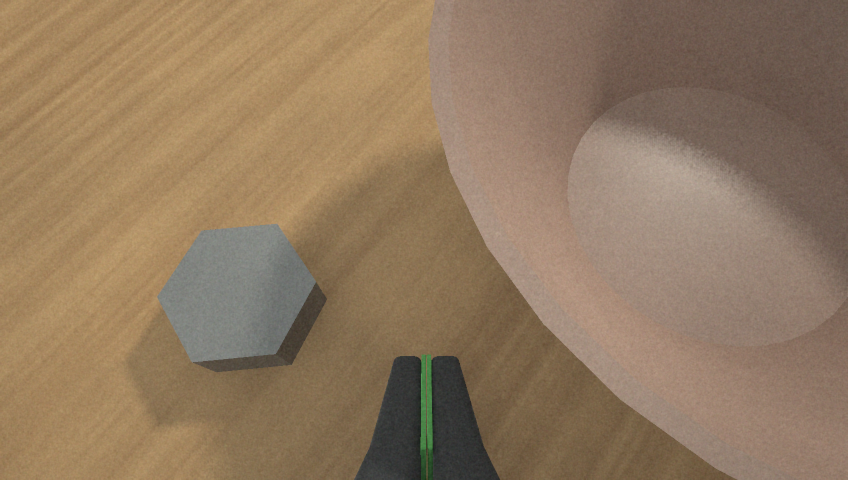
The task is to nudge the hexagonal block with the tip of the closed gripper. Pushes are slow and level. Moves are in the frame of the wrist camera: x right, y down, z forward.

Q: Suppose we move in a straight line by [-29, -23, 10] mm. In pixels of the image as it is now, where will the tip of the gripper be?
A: [309, 277]

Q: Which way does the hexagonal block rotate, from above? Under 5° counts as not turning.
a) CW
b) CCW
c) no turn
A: b

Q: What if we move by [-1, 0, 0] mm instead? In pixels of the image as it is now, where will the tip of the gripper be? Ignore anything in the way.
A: [421, 379]
